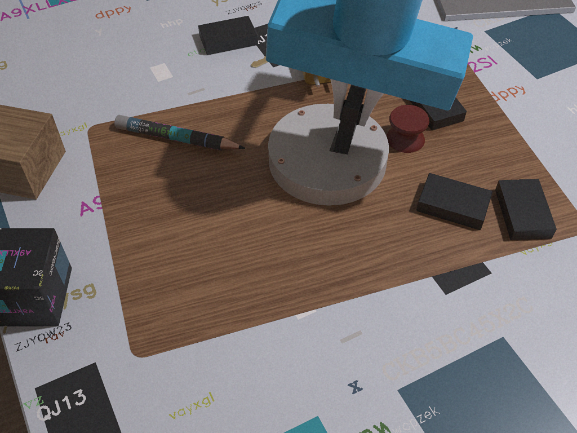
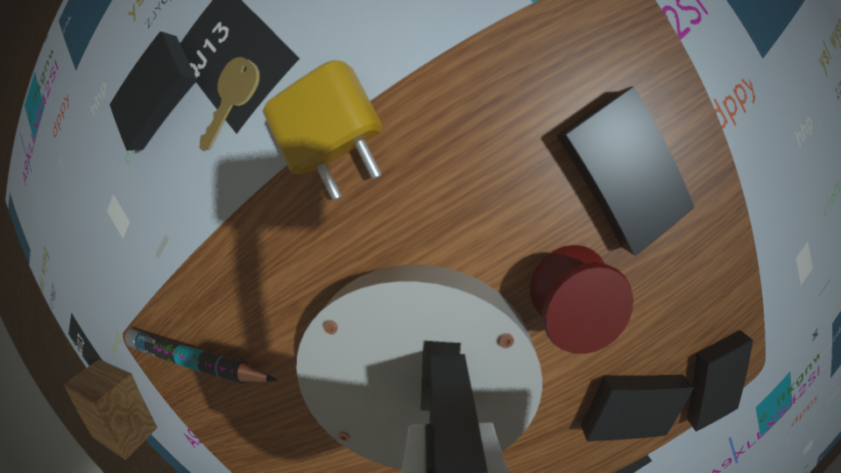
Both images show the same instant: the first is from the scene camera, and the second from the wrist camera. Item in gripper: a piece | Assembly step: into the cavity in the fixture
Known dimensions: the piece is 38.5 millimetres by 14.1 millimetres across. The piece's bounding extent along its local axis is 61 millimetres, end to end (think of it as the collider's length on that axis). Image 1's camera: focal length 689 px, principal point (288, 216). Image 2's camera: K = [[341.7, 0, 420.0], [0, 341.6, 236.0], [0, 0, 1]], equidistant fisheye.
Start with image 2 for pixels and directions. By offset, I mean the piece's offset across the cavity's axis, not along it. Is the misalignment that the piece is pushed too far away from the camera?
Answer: Yes

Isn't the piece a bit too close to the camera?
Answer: No

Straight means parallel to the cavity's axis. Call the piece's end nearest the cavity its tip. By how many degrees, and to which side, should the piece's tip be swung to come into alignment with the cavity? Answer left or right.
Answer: 6.4 degrees, right

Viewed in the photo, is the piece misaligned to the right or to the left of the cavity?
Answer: Right
